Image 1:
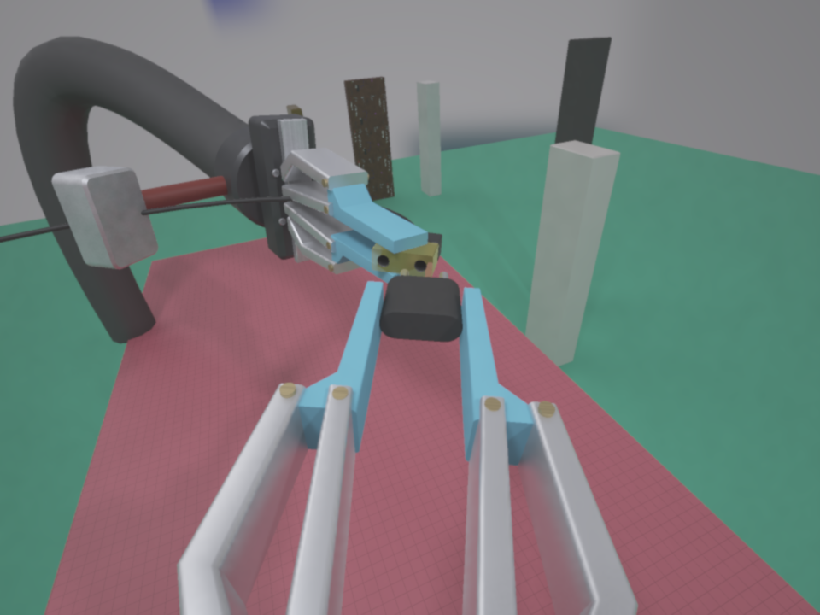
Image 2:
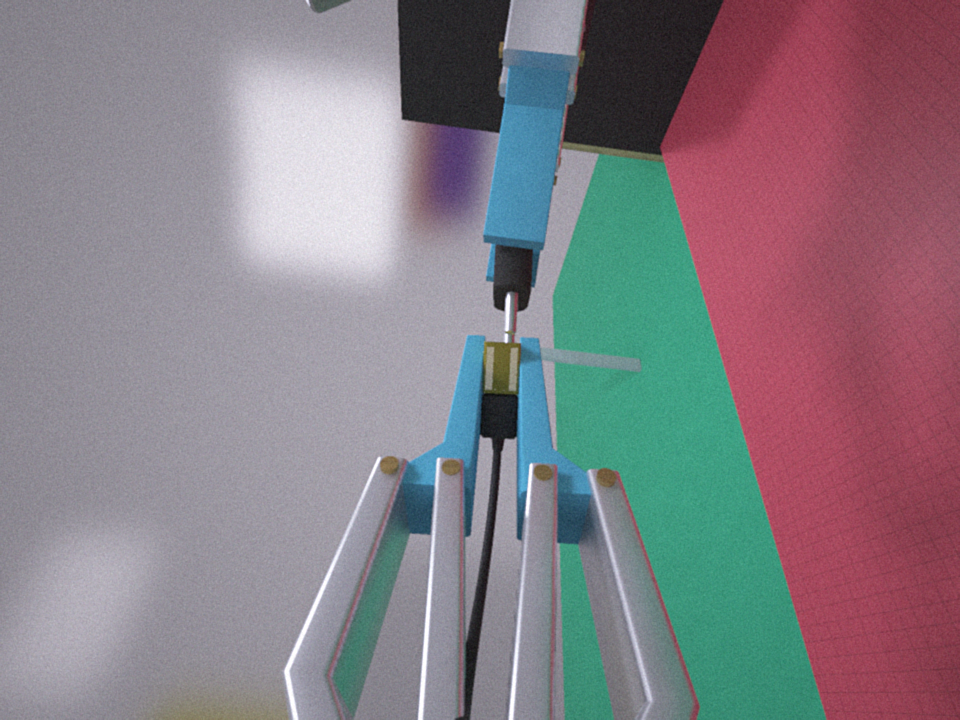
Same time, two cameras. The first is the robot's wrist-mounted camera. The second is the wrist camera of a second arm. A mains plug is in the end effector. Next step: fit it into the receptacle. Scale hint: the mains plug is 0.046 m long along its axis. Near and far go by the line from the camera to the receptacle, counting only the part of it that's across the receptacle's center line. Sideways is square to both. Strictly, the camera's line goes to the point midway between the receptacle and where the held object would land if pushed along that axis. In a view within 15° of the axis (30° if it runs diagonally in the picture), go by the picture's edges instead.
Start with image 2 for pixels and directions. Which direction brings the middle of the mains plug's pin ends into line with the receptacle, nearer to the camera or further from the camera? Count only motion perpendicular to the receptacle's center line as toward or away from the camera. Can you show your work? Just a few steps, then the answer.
Image 2: tip at (509, 339), receptacle at (502, 345)
Image 1: tip at (424, 273), receptacle at (401, 263)
Let g be the gap along the axis, d the offset away from image 2's camera, and s the offset to the right in image 2
s ≈ 2.4 mm
In image 2 it looks 2.2 mm out along the axis: 1.0 g - 0.06 d = 2.2
In image 1 it looks 12.1 mm across the axis (right is positive): 0.91 d + 0.41 s = 12.1
Solving: g = 2.9 mm, d = 12.2 mm
Answer: Nearer
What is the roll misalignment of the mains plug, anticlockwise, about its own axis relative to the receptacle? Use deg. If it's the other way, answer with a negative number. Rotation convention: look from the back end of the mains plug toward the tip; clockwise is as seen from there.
0
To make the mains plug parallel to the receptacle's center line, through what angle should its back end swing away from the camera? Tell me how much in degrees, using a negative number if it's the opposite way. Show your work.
Tip at (509, 339)
30 mm back along its center line: (512, 264)
If it were straight, that would be at (513, 261)
The difference has a component of 2.9 px further from the camera
At about 0.61 px/mm, that's 2.9 / 0.61 = 4.8 mm
Its back end leans asin(4.8 / 30) = 9° that way, so its tip points nearer to the camera
Answer: -9
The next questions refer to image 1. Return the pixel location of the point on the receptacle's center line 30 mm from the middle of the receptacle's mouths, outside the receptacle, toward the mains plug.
(385, 292)
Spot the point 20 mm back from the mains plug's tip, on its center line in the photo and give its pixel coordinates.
(422, 294)
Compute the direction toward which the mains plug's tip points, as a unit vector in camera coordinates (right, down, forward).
[0.06, -0.53, 0.85]
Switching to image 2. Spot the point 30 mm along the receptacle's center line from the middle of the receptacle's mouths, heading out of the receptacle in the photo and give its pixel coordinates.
(506, 260)
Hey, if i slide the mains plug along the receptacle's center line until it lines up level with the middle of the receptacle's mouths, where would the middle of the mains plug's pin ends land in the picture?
(509, 347)
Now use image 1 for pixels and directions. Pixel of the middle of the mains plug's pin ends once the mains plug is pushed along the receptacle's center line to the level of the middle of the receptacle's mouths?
(425, 271)
